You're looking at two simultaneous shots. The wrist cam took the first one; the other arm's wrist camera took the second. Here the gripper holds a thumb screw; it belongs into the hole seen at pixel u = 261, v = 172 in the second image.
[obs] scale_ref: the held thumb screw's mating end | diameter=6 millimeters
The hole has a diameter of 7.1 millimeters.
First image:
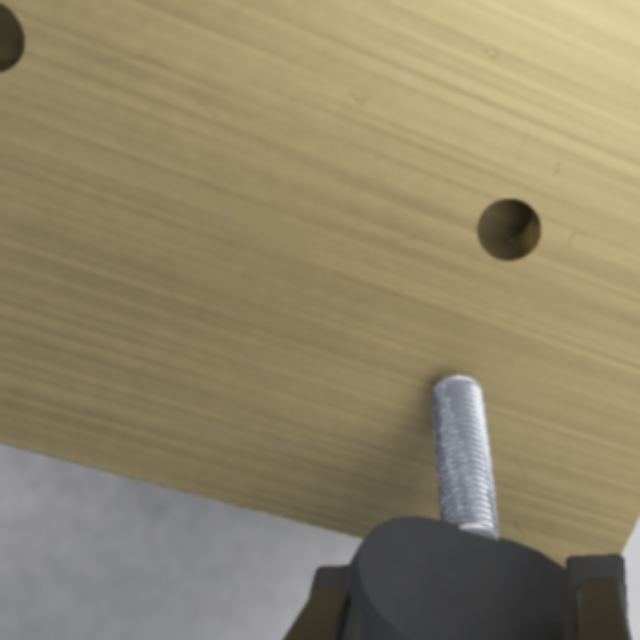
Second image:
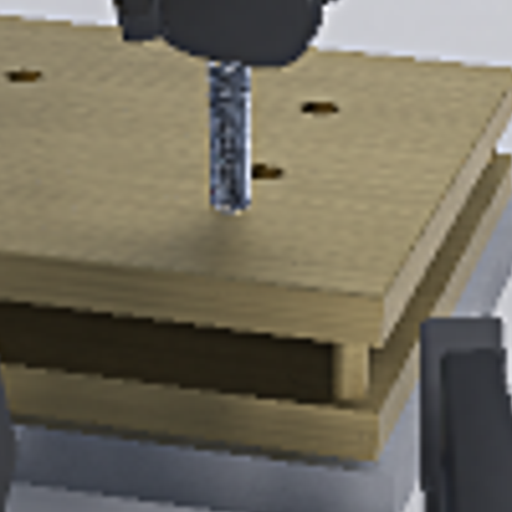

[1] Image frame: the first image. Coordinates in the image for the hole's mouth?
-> (509, 230)
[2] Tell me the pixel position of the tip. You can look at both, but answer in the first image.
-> (457, 394)
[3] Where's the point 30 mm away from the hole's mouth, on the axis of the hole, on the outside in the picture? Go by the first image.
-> (549, 327)
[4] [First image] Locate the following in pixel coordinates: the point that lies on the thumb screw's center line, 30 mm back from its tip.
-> (475, 583)
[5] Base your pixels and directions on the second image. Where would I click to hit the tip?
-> (230, 202)
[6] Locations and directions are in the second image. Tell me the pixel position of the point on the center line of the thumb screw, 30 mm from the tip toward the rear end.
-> (228, 21)
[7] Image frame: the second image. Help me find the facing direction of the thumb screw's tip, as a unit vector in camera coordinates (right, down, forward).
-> [-0.07, 0.80, 0.59]
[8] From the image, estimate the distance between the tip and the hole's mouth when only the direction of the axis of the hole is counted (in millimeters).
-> 2.1 mm
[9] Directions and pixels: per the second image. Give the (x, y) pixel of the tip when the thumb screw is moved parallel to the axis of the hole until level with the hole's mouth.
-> (230, 215)
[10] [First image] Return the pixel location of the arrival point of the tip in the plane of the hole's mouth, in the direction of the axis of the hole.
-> (455, 387)
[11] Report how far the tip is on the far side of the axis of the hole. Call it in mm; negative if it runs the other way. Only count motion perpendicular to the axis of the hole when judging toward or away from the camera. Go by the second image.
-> -19.1
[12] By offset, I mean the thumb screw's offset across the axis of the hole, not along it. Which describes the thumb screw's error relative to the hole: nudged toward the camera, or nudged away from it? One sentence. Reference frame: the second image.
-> It's nudged toward the camera.
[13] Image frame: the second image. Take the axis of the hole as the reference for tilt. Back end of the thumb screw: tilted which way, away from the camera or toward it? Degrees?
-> Toward the camera, 15°
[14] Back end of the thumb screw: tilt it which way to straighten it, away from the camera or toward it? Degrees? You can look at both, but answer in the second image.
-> Away from the camera, 15°
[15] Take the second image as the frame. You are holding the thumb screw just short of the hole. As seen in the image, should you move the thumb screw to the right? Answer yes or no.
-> Yes
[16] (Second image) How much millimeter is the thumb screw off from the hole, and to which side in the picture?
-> 4.6 mm to the left
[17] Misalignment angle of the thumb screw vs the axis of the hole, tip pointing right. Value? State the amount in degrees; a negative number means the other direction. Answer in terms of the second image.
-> 1
